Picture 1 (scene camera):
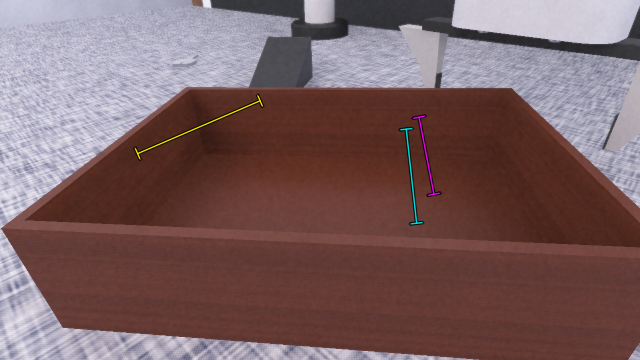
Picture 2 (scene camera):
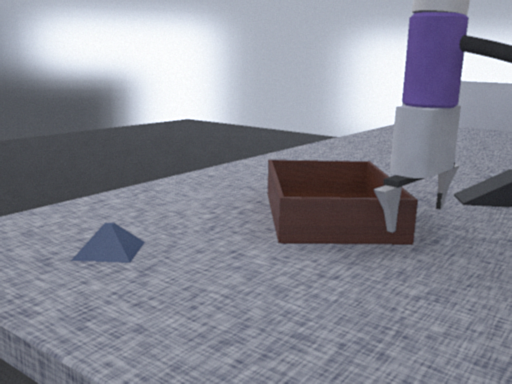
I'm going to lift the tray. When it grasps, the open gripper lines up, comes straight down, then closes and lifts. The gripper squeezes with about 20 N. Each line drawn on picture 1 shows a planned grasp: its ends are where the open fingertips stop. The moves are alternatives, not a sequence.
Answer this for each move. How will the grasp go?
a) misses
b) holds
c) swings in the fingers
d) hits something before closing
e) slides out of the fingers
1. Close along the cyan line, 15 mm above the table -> b
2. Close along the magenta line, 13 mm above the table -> b
